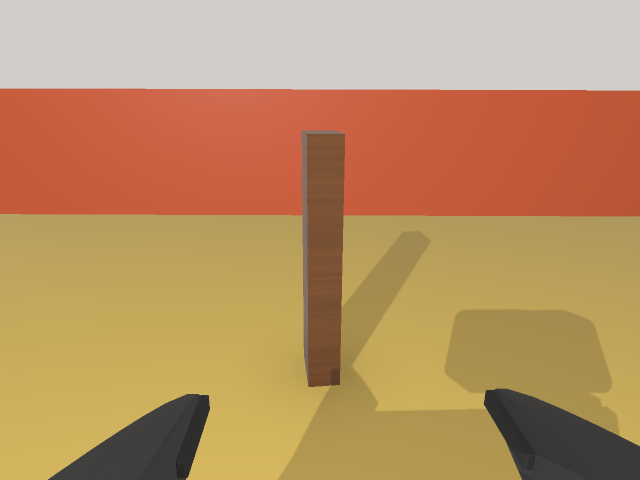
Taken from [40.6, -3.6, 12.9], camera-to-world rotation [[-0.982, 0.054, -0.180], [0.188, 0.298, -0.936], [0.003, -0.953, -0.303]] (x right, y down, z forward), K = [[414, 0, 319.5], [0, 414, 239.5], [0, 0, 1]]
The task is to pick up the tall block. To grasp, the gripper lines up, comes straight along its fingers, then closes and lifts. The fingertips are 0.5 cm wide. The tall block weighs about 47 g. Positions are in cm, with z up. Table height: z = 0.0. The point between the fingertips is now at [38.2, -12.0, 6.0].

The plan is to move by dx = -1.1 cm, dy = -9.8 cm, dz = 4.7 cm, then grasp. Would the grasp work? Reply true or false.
true

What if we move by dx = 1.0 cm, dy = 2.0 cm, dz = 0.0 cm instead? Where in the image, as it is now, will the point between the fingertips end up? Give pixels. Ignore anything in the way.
[325, 469]

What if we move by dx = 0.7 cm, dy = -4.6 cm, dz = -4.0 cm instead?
[297, 408]

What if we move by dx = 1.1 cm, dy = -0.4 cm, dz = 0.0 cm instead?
[301, 392]

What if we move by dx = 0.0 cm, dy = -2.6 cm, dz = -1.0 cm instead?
[326, 371]

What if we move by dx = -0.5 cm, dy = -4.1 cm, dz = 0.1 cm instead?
[330, 315]

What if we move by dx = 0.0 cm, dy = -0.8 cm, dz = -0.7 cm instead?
[340, 403]

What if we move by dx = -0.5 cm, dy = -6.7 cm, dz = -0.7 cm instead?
[318, 304]

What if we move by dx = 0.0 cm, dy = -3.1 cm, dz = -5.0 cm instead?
[323, 459]
